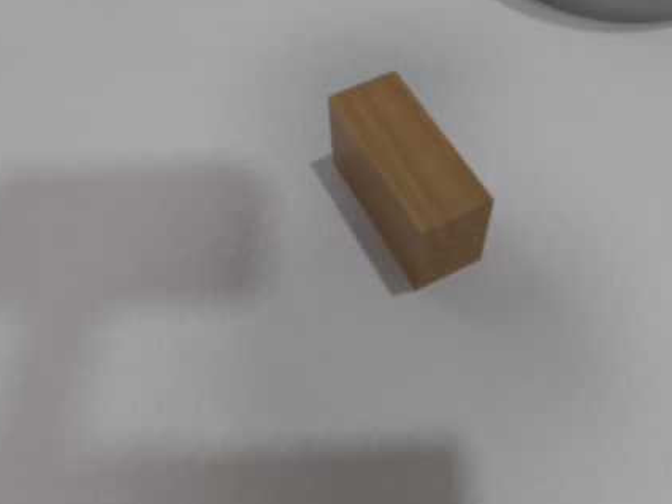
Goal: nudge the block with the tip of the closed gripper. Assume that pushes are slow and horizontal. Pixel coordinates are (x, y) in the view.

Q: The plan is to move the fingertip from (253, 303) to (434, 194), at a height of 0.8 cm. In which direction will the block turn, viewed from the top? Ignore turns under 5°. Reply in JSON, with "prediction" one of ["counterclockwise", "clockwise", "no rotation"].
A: {"prediction": "counterclockwise"}
